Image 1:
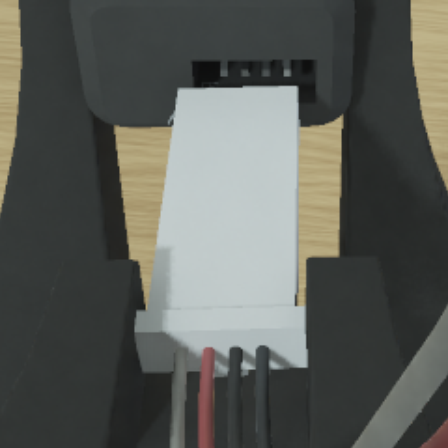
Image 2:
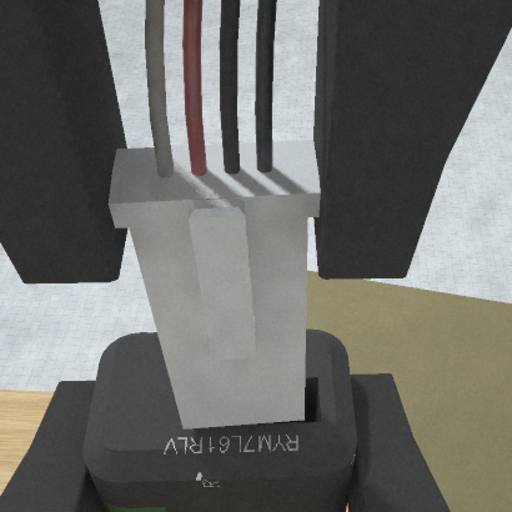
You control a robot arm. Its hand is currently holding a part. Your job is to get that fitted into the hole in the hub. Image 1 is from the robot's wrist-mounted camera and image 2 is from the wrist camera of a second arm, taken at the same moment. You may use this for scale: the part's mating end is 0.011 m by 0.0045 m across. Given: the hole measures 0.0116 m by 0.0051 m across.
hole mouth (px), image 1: (255, 82)
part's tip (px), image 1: (239, 103)
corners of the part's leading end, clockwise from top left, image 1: (178, 86), (297, 83), (299, 120), (184, 123)
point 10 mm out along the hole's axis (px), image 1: (253, 150)
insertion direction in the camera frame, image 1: [-0.06, -0.66, 0.75]
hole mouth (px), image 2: (259, 400)
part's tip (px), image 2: (243, 404)
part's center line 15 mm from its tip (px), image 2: (231, 305)
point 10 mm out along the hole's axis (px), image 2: (256, 336)
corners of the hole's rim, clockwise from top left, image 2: (200, 380), (318, 377), (321, 422), (197, 425)
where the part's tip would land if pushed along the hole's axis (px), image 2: (244, 413)
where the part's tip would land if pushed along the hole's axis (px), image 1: (240, 94)

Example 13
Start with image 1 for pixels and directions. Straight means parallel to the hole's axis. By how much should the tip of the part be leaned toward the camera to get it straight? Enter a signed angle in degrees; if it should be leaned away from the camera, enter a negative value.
-3°

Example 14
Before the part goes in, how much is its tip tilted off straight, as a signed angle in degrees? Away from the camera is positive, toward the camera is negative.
-3°

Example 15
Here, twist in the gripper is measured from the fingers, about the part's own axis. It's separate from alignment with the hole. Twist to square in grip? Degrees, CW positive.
+3°

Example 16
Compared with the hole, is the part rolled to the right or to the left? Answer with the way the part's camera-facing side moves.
left

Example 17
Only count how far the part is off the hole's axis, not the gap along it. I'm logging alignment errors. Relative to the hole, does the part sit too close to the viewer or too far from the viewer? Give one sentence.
It sits too far from the viewer.

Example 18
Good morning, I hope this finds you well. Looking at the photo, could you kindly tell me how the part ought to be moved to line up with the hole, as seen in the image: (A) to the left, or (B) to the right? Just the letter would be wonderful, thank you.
B

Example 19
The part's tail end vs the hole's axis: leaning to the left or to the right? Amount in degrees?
left, 1°

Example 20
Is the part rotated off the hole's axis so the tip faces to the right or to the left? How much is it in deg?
right, 1°

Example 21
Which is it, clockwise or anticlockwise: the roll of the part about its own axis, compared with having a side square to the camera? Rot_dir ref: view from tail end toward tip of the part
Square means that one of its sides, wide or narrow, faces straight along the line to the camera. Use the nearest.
anticlockwise
